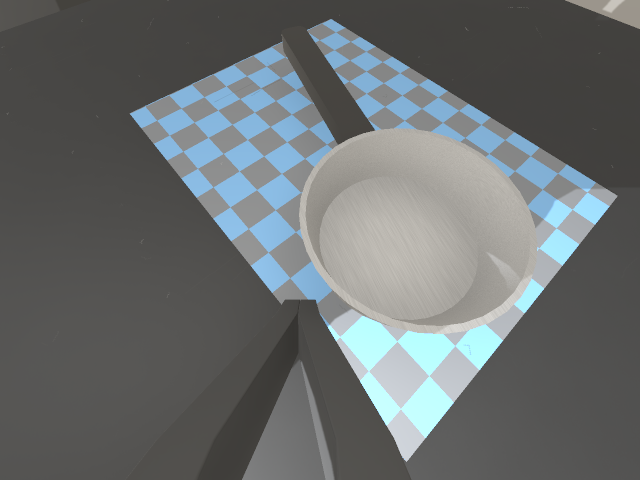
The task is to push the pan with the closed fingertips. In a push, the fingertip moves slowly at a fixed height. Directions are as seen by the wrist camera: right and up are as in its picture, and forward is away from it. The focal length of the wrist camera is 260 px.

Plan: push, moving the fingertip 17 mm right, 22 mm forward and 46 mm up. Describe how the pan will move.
It slides, and turns clockwise by about 15° (seen from above).

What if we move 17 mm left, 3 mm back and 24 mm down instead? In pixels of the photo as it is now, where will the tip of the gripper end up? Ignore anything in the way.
(268, 363)

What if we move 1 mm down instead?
(300, 319)
